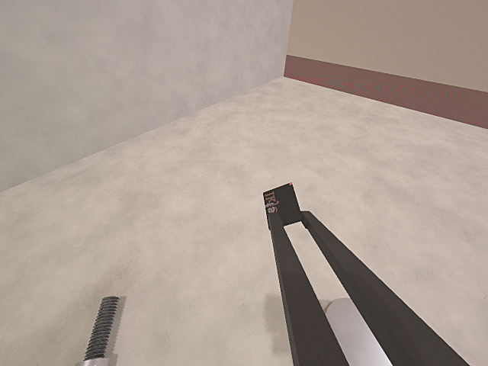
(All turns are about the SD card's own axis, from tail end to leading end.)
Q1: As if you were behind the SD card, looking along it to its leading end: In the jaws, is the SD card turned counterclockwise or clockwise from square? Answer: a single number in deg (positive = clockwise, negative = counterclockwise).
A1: -29
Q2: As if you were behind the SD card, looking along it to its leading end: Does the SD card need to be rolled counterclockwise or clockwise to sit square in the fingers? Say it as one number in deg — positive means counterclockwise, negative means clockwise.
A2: -29
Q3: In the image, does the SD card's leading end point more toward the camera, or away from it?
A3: Away
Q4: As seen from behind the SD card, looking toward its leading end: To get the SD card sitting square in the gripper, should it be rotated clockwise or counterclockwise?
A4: Clockwise
